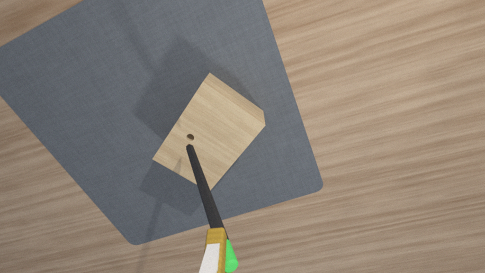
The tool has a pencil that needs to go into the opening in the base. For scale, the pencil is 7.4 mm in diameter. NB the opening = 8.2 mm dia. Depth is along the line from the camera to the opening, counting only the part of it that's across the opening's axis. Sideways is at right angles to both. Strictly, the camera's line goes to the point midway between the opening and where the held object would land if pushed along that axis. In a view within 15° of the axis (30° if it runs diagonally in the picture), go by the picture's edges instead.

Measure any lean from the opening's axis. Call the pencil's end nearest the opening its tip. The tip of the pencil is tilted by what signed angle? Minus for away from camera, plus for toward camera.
-14°
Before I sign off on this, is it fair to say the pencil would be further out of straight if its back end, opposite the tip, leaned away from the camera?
No
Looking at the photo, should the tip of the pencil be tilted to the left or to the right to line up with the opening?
To the right.
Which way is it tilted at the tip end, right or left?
left
